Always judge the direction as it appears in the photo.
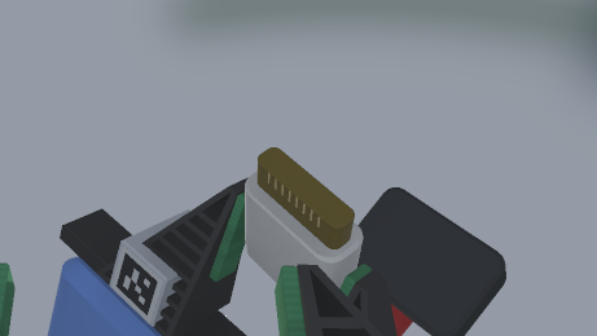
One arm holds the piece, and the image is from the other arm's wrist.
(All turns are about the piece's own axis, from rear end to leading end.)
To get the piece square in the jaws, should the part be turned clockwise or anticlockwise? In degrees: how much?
6° anticlockwise
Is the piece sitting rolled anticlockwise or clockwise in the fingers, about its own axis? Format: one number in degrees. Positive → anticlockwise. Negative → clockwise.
-6
